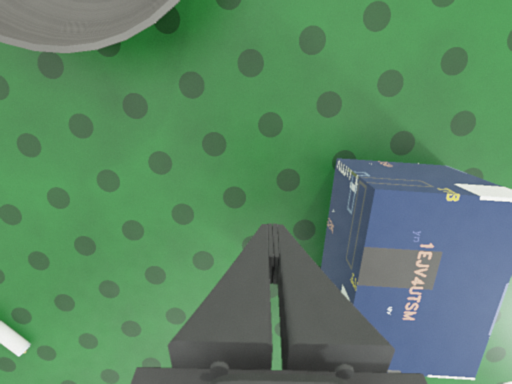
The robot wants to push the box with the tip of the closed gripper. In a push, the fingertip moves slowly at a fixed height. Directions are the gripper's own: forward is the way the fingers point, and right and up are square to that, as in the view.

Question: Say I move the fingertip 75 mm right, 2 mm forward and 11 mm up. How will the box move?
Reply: It slides, and turns clockwise by about 30° (seen from above).
